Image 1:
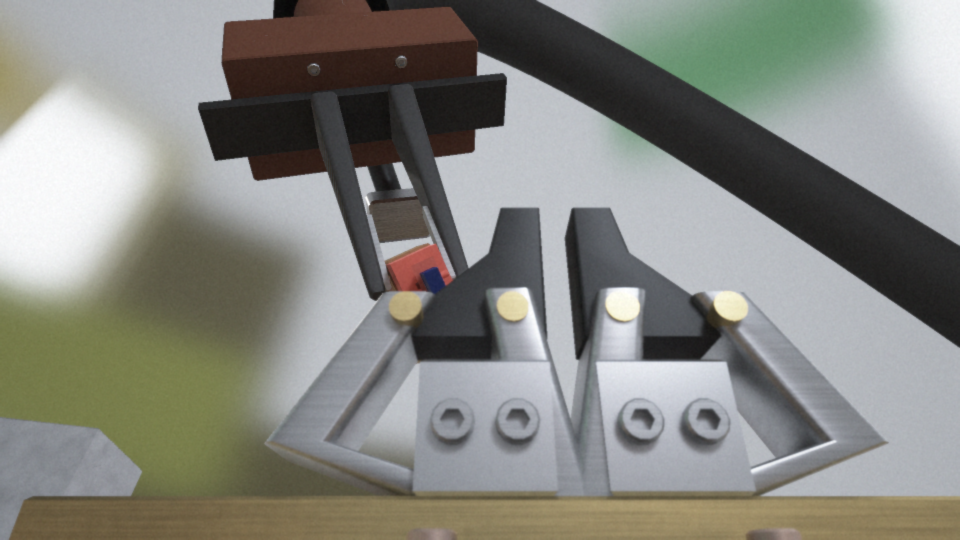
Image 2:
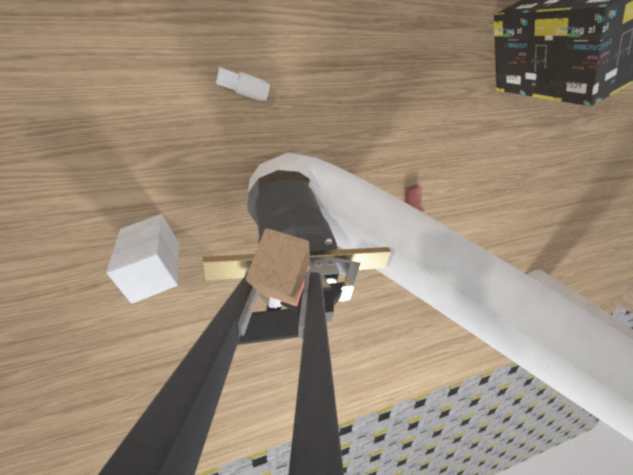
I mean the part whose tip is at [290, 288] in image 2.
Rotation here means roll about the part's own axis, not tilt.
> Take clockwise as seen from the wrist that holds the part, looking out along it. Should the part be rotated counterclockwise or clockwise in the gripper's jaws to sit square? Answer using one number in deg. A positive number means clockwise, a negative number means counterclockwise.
-15
